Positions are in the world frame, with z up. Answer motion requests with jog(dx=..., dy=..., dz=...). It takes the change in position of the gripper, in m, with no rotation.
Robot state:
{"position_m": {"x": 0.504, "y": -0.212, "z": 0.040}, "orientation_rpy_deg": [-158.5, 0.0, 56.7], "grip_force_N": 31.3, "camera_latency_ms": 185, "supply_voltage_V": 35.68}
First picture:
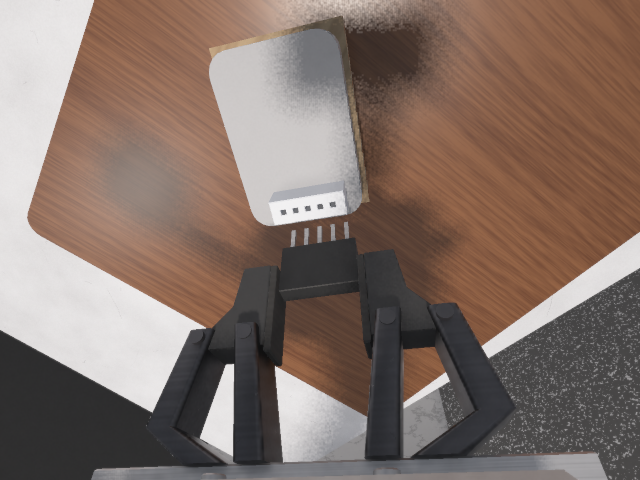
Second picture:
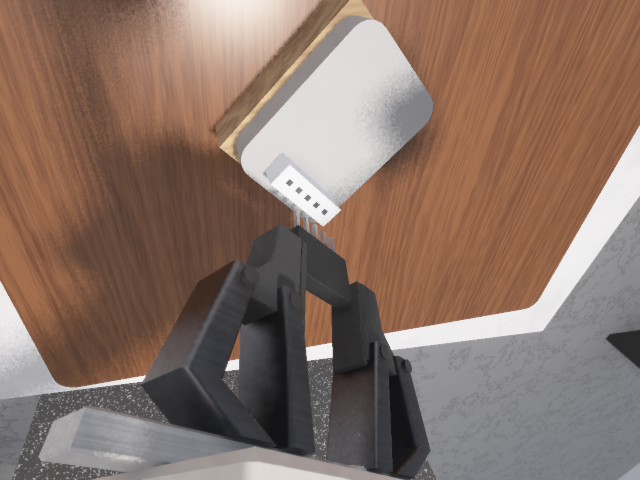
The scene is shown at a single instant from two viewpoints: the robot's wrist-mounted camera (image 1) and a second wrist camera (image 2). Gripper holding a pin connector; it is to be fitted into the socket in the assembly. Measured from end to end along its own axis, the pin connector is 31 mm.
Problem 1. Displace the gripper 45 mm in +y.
jog(dx=0.000, dy=0.045, dz=0.000)
